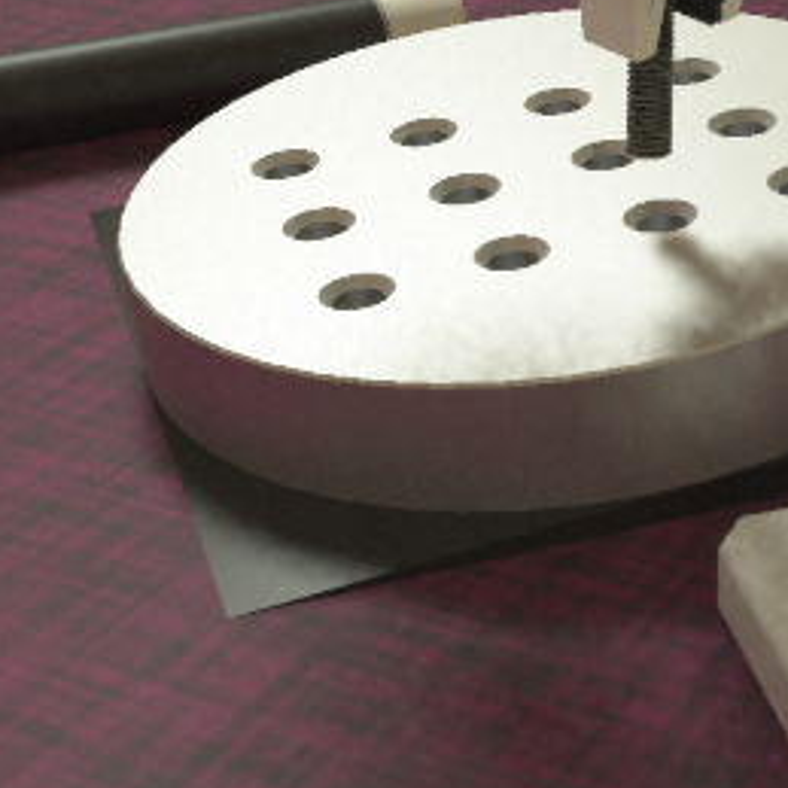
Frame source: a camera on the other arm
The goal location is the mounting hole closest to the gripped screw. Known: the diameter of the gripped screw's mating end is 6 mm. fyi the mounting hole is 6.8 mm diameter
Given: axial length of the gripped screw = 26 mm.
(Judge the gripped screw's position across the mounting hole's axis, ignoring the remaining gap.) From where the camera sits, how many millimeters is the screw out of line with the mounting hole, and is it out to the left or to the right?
0.7 mm, to the left

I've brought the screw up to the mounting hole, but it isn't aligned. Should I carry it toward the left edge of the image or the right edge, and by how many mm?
The right edge, 0.7 mm

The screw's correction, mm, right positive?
0.7 mm

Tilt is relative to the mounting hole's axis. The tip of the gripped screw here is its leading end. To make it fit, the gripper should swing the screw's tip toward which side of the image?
Right

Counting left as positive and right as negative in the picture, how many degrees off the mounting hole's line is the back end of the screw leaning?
-6°

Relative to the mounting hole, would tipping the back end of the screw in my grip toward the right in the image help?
No
